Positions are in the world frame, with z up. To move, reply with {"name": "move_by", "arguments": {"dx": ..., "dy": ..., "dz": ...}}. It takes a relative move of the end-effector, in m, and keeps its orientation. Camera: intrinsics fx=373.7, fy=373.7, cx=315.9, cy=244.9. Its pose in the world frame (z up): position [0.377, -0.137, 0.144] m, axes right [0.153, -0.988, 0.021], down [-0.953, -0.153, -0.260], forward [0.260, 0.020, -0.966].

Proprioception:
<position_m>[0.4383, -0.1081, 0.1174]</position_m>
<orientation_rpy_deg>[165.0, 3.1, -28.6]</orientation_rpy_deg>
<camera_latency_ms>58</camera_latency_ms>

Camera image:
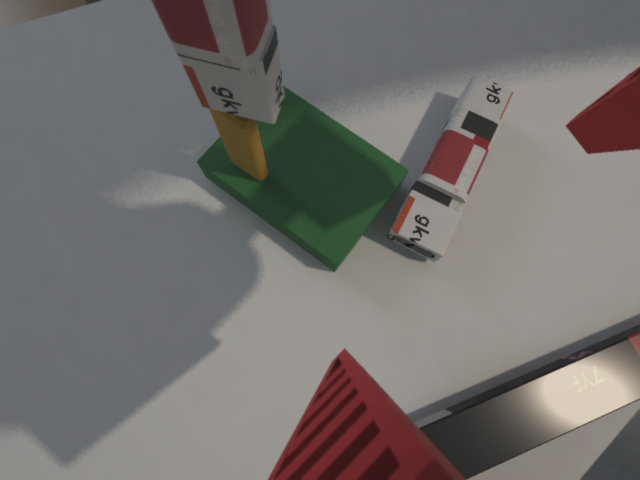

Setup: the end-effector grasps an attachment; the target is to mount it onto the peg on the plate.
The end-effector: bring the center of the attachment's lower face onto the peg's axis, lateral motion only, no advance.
{"name": "move_by", "arguments": {"dx": 0.0002, "dy": 0.0047, "dz": 0.0000}}
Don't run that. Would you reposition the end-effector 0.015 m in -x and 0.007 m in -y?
{"name": "move_by", "arguments": {"dx": -0.0150, "dy": -0.0070, "dz": 0.0000}}
